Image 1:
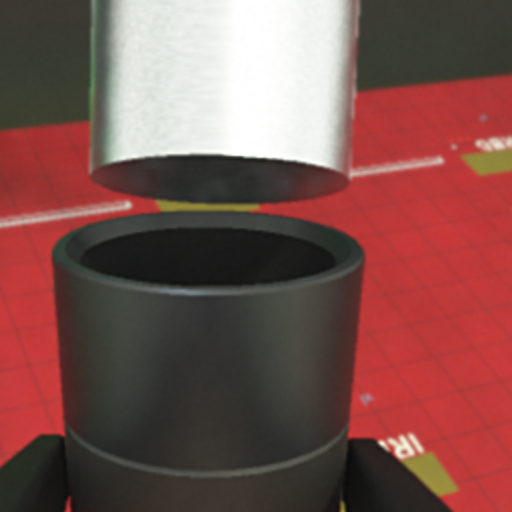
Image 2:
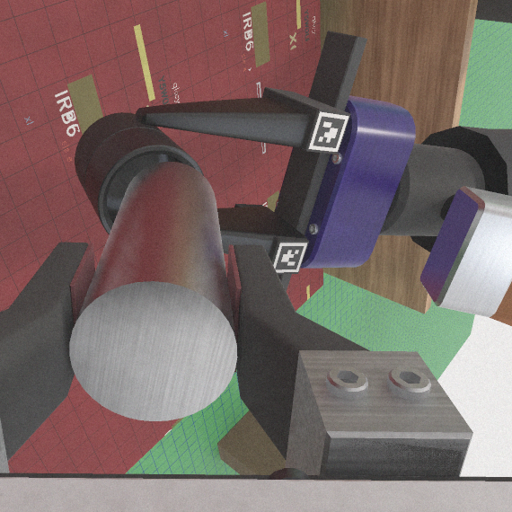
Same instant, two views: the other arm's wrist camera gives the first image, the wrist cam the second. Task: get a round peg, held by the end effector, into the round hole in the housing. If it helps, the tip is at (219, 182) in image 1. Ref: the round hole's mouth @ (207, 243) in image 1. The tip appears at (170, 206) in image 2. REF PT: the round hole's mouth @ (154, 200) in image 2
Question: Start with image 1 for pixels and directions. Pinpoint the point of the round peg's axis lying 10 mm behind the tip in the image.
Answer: (222, 96)

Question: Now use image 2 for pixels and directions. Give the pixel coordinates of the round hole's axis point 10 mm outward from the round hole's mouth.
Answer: (163, 212)

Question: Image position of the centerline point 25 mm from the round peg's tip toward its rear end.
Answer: (167, 234)

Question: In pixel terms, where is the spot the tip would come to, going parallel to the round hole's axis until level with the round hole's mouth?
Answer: (162, 197)

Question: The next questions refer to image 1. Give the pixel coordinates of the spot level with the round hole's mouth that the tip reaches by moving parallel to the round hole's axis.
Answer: (218, 249)

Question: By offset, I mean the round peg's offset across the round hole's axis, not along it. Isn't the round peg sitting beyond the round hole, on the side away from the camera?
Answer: No

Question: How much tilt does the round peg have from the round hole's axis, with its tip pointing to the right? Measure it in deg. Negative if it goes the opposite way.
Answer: -1

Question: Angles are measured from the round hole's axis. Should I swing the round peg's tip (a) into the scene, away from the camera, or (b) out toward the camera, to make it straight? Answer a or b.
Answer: a
